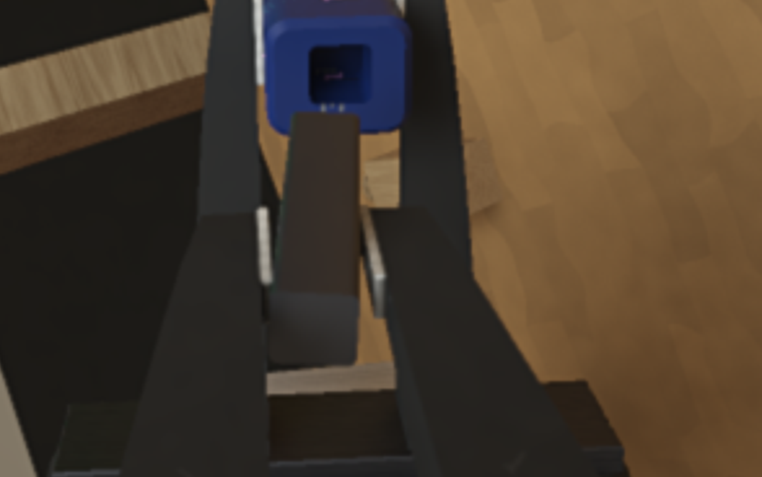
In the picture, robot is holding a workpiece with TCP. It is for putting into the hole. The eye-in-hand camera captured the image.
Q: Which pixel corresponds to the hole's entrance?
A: (340, 74)
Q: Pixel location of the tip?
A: (325, 142)
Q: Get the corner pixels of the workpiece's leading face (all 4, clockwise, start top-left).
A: (290, 110), (361, 113), (358, 173), (289, 170)
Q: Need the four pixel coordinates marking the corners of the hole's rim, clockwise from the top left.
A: (308, 45), (372, 43), (372, 103), (309, 105)
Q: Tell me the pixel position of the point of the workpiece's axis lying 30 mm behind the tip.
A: (317, 273)
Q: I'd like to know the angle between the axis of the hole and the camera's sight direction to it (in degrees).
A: 21 degrees
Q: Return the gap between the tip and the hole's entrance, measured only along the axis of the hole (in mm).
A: 25 mm
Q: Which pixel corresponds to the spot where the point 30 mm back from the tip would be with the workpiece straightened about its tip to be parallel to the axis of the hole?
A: (345, 248)
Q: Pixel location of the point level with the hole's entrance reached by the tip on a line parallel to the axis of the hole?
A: (313, 80)
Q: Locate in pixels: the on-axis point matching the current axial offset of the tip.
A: (356, 136)
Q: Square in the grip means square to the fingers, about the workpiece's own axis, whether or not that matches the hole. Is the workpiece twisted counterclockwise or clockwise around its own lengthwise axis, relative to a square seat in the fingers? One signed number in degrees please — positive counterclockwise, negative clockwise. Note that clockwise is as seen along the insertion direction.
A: -2
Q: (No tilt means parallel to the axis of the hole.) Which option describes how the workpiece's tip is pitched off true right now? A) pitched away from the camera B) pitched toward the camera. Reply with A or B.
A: B
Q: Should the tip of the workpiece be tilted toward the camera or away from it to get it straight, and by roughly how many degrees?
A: Away from the camera, 5°
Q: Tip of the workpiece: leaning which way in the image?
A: Right
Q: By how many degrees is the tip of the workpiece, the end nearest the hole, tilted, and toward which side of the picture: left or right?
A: 7° to the right
